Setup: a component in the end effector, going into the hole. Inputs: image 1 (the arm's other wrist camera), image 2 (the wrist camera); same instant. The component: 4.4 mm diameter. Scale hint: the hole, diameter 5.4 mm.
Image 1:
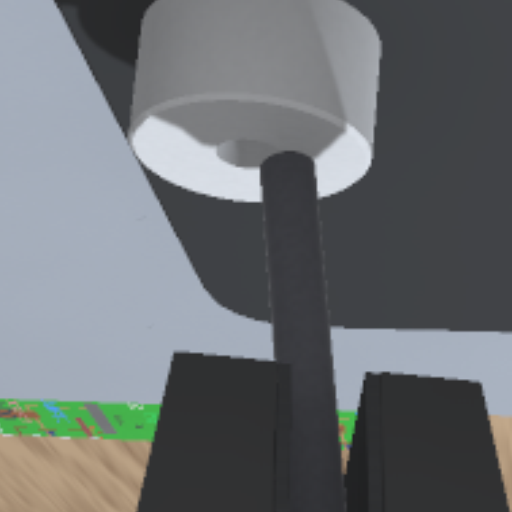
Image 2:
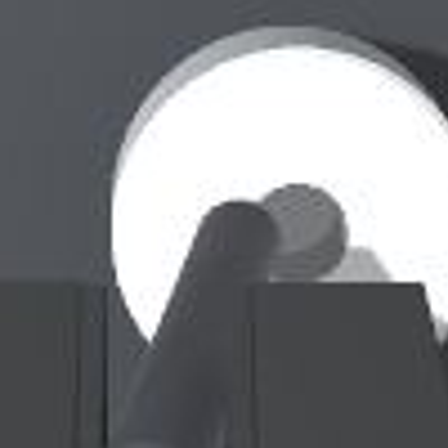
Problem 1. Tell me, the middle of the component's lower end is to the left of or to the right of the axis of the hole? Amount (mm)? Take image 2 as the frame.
left, 3 mm

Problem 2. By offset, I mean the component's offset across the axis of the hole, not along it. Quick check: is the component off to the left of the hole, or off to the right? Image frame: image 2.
It's off to the left.

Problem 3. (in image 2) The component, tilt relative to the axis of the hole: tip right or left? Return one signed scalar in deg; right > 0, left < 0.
8

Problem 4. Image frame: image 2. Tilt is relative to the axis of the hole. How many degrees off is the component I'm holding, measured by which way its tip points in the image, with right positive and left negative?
8°

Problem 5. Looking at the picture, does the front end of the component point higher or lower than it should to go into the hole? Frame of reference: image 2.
higher
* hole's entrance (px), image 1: (249, 154)
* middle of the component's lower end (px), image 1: (287, 164)
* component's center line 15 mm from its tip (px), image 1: (301, 332)
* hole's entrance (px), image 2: (297, 234)
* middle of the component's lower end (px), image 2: (239, 238)
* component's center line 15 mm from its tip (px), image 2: (203, 336)
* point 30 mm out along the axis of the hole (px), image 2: (333, 360)
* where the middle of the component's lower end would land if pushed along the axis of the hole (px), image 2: (239, 237)
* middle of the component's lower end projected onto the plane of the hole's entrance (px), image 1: (287, 158)
